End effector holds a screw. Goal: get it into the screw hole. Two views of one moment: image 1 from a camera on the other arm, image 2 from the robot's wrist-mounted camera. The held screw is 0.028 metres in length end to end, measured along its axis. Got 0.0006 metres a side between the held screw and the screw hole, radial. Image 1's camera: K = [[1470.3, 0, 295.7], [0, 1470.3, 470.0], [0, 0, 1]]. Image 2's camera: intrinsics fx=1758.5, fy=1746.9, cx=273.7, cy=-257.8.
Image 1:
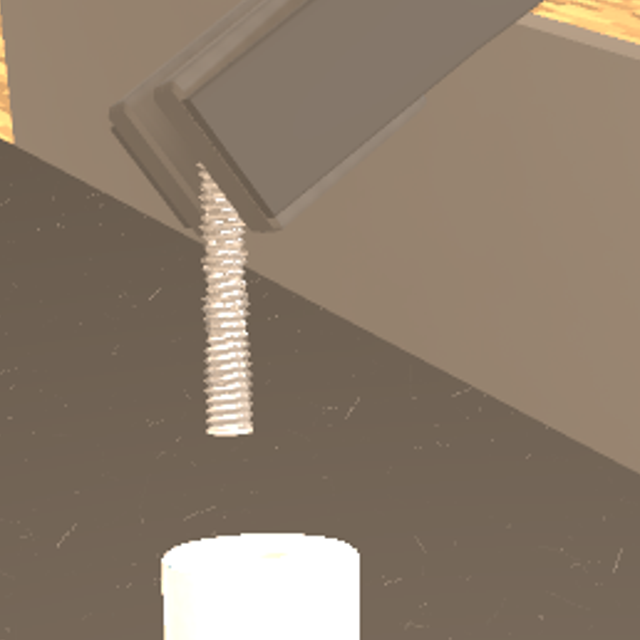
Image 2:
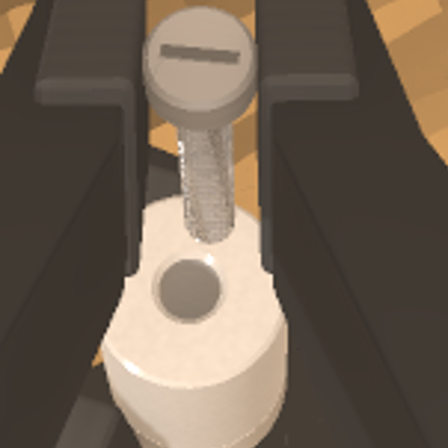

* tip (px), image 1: (230, 432)
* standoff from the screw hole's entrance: 9.8 mm
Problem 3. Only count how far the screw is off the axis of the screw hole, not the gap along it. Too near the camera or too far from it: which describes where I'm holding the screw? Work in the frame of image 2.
Too far from it.
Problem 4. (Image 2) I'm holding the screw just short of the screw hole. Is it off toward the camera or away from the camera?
It's off away from the camera.
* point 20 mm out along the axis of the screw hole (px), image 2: (179, 189)
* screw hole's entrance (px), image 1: (260, 551)
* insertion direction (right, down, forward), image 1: [0.02, 0.99, 0.14]
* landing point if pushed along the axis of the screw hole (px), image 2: (213, 266)
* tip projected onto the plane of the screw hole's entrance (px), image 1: (233, 549)
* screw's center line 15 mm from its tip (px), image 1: (224, 249)
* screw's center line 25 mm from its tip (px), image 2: (201, 78)
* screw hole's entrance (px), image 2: (189, 286)
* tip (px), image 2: (210, 221)
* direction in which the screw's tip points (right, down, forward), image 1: [0.02, 0.99, 0.14]
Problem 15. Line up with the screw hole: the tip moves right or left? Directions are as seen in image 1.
right
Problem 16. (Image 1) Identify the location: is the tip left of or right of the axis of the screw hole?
left
